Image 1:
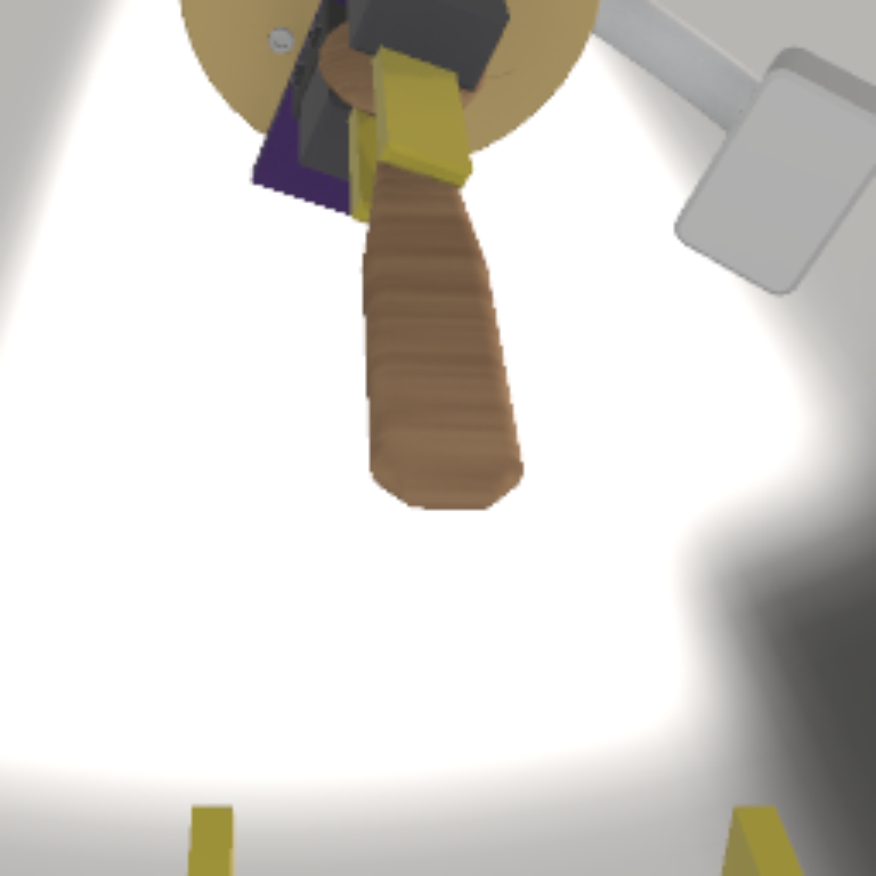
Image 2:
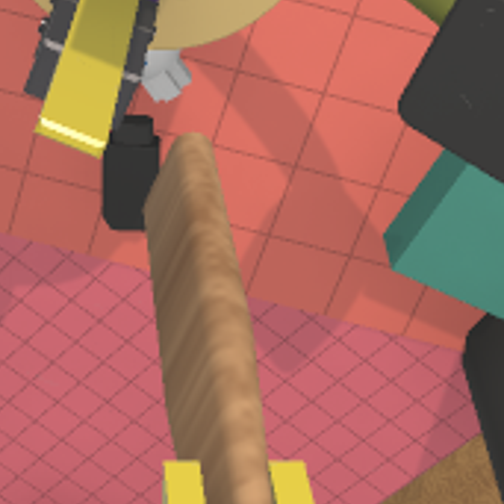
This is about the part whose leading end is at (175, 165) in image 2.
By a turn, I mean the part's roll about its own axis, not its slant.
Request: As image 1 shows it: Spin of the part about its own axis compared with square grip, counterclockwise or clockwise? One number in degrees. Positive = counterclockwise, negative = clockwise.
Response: 19
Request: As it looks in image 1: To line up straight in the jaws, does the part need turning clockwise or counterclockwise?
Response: clockwise
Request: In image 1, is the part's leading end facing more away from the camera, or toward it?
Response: toward
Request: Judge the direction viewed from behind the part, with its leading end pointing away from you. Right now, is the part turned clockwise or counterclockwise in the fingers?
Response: clockwise
